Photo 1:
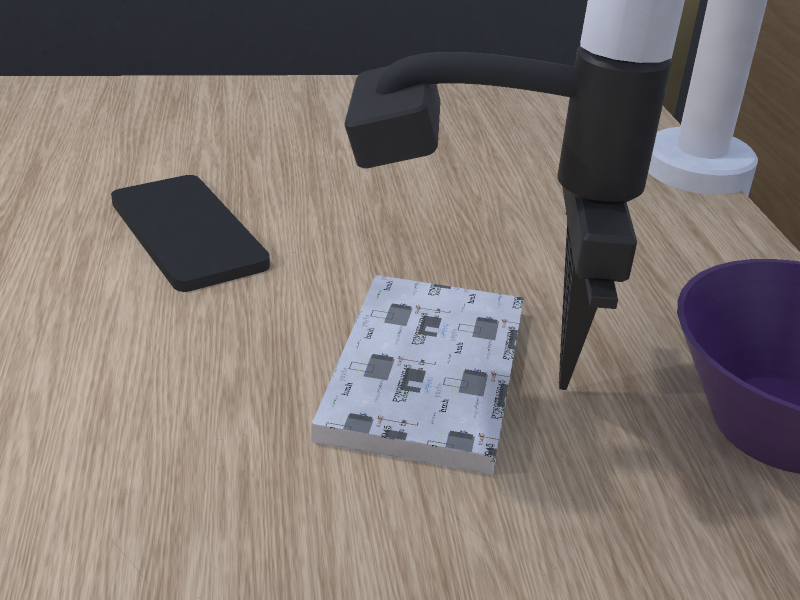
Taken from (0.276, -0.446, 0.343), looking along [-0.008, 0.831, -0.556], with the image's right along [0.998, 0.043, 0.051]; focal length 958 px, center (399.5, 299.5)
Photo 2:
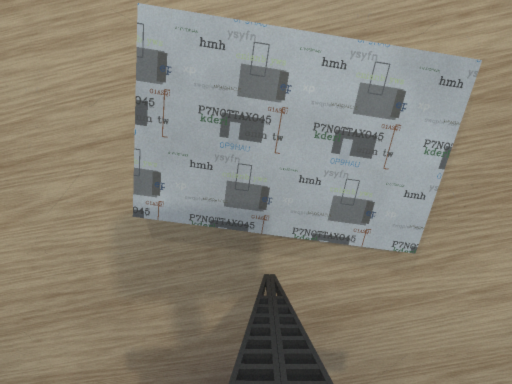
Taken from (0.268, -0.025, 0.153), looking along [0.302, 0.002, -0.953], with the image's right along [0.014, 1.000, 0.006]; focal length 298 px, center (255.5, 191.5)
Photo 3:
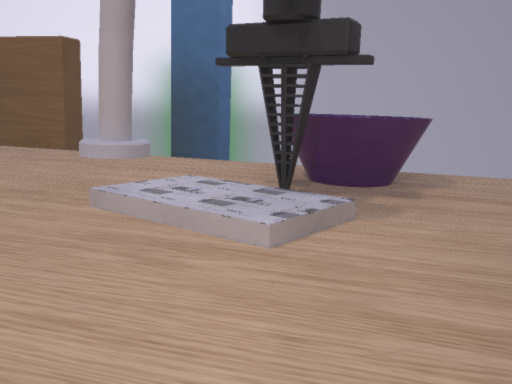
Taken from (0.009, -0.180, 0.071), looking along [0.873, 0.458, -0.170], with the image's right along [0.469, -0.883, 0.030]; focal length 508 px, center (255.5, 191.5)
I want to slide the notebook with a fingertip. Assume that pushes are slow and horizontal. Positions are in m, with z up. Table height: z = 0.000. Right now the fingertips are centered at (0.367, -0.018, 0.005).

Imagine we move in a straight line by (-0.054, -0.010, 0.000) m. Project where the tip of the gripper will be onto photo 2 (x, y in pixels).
(249, 187)

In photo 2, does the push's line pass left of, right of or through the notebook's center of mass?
Left of it

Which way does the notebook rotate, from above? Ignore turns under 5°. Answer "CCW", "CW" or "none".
CW
